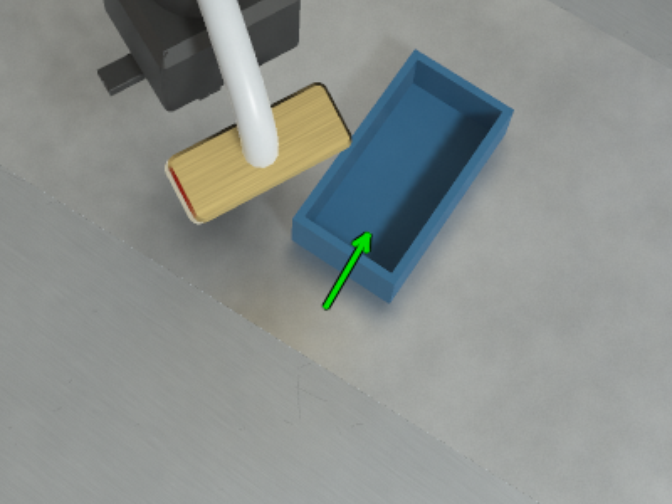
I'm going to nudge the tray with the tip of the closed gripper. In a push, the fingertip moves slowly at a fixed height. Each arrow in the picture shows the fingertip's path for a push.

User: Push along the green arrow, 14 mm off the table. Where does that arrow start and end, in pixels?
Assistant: From [326, 306] to [367, 235]

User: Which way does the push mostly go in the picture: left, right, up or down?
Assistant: up

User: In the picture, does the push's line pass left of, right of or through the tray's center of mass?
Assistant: Through it

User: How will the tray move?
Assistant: It slides along with almost no turn.
